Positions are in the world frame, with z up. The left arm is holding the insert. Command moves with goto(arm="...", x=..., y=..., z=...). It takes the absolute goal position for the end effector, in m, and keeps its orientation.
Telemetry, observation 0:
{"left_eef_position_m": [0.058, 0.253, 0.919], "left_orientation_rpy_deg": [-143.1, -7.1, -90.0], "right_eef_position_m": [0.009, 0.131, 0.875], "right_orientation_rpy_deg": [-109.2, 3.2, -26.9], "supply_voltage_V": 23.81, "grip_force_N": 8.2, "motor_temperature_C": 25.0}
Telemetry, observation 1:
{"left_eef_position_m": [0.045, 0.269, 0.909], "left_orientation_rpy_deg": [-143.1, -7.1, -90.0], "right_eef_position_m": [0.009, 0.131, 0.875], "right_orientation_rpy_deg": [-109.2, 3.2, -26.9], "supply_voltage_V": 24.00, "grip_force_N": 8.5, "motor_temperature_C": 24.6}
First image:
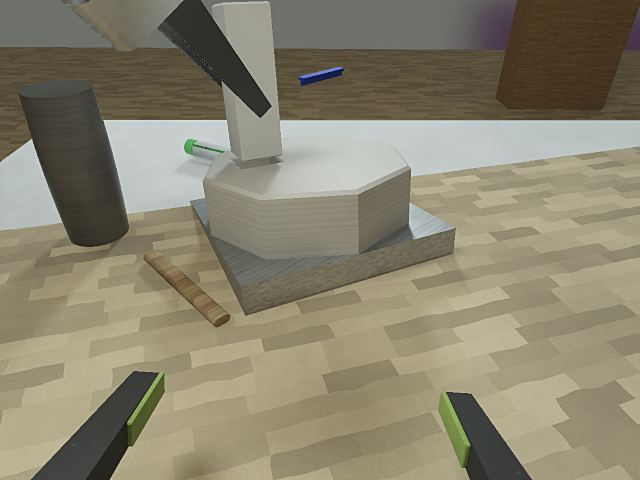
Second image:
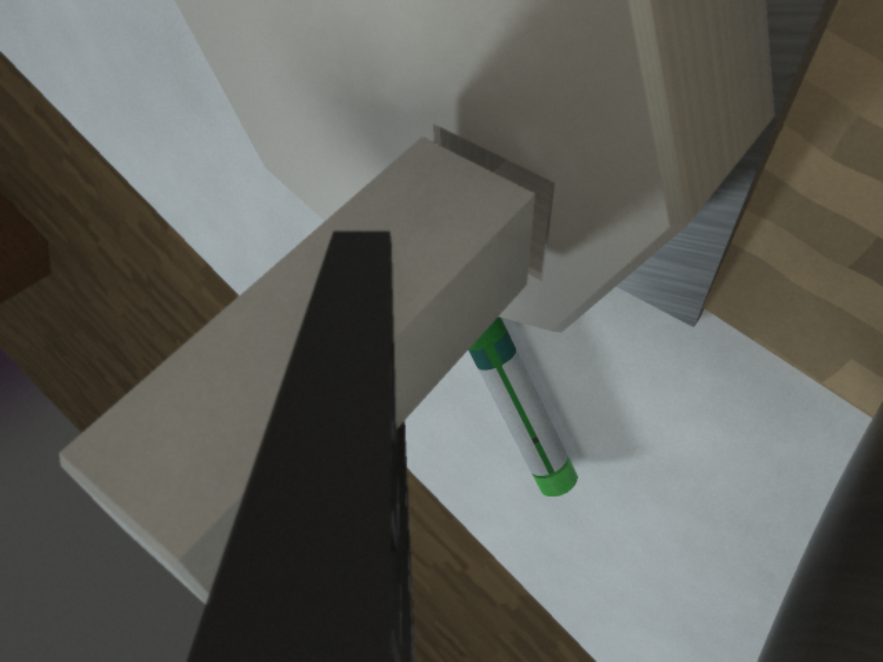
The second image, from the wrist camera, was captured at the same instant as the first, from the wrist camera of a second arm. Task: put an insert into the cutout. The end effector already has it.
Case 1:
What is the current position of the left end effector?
[0.045, 0.269, 0.909]
